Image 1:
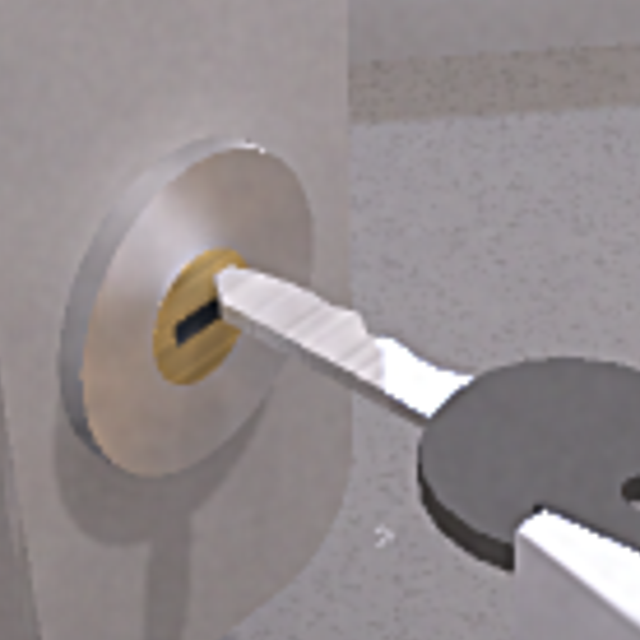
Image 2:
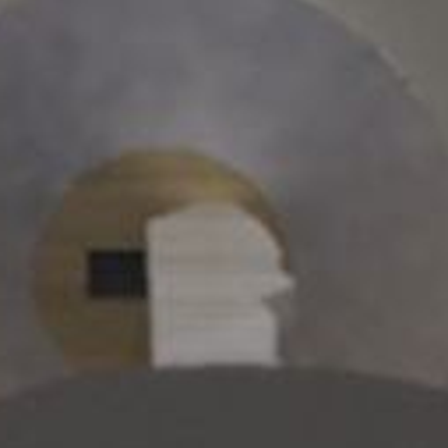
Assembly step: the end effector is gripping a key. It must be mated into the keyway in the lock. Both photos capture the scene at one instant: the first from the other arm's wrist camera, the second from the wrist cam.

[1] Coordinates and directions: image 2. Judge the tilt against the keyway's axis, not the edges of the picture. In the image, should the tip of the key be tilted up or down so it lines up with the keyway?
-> down

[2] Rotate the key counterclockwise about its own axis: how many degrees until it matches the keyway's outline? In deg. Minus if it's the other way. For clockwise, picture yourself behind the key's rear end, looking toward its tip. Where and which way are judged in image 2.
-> 0

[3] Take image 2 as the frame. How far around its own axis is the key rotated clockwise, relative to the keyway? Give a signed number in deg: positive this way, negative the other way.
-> 0

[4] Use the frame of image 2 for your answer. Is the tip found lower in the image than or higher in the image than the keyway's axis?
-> higher

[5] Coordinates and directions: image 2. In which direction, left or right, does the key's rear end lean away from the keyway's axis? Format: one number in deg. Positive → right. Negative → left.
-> -1

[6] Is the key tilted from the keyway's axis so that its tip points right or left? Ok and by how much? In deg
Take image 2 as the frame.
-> 1° right
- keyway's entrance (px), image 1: (202, 317)
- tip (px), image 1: (222, 279)
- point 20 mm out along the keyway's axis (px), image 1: (381, 404)
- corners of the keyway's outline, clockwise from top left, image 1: (173, 324), (229, 285), (230, 310), (175, 349)
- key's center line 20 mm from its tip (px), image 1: (400, 375)
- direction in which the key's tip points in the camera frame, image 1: [-0.71, -0.52, 0.48]
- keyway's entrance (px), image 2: (160, 274)
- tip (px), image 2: (214, 223)
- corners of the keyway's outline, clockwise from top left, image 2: (86, 248), (235, 248), (235, 301), (86, 301)
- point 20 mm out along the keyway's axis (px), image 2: (176, 392)
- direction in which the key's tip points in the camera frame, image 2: [0.01, -0.32, 0.95]
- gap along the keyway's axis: 0 mm
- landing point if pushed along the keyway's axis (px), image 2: (214, 222)
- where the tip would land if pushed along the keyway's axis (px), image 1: (220, 279)

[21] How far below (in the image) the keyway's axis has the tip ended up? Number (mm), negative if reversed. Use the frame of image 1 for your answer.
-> -4

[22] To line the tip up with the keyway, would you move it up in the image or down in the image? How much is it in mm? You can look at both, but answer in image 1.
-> 4 mm down
